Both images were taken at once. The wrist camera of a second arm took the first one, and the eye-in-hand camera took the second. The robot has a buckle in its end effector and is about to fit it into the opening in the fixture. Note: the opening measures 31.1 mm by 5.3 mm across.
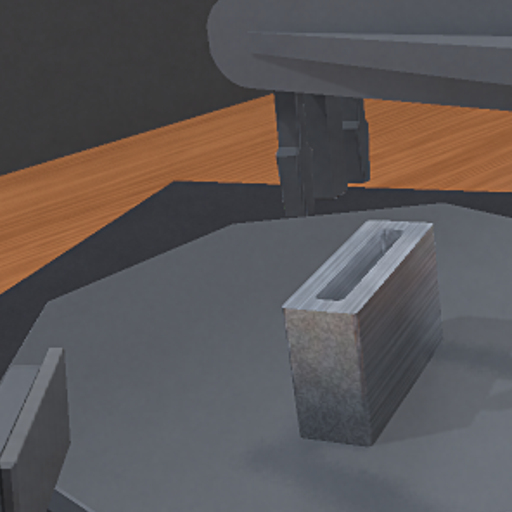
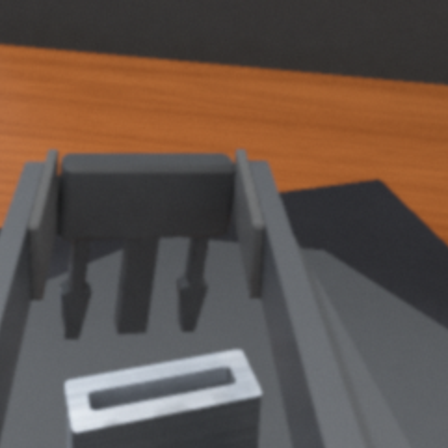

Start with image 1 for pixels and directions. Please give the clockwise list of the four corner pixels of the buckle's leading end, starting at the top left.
[284, 216], [350, 179], [371, 179], [307, 216]
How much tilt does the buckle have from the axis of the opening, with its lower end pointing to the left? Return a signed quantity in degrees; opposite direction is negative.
+2
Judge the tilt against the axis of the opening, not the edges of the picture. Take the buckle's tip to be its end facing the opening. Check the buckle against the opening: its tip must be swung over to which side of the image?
Right
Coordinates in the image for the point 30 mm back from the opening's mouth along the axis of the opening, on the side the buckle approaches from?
[344, 98]
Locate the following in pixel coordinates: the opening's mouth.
[362, 262]
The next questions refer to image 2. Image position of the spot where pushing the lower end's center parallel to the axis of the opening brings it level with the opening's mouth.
[130, 387]
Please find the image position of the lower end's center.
[129, 329]
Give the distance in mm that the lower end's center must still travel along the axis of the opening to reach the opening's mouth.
14.8 mm
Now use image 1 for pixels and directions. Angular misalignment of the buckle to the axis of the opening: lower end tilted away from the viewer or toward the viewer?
Toward
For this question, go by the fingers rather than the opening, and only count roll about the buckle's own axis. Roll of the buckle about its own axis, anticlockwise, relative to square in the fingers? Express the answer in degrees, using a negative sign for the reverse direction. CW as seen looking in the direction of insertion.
+13
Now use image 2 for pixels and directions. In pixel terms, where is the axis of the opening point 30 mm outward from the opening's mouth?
[164, 264]
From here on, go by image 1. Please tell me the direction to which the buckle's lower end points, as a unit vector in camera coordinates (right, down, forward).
[0.09, 0.98, 0.18]
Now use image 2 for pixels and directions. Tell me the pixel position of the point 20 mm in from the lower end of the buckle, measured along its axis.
[141, 241]
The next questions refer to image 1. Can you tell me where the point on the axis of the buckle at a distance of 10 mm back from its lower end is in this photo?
[325, 138]
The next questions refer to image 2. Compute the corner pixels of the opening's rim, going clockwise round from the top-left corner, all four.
[86, 392], [229, 365], [237, 383], [90, 412]
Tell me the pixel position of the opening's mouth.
[162, 387]
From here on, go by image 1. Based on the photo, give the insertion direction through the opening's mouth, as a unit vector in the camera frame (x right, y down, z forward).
[0.11, 0.95, 0.30]
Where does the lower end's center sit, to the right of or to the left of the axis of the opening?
Left
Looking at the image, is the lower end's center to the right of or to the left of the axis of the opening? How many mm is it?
4.3 mm left
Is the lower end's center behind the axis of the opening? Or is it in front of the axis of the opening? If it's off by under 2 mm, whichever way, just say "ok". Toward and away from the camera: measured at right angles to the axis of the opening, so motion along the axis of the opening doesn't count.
In front
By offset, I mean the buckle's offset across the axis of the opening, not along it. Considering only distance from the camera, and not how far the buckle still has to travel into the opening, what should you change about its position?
Move it farther from the camera
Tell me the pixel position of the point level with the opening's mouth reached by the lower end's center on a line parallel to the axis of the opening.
[339, 277]
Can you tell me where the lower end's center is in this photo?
[330, 196]
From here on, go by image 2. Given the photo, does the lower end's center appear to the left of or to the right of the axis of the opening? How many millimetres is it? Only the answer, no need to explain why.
6.8 mm left
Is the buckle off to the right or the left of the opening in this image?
The left
